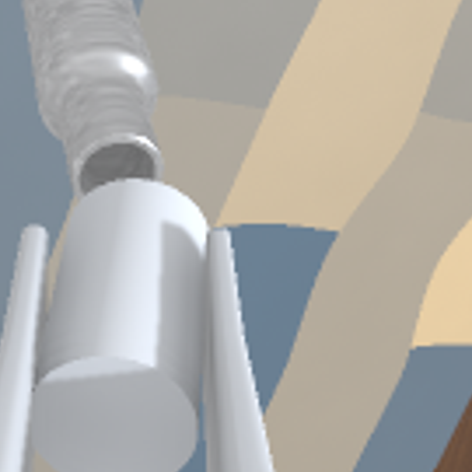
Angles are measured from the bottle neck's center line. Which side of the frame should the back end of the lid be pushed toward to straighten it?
Right
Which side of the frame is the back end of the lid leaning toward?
Left
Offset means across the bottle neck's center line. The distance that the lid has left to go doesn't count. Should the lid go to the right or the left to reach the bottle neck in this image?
The left
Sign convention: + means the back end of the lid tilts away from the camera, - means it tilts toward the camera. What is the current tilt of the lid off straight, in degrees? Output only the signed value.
-4
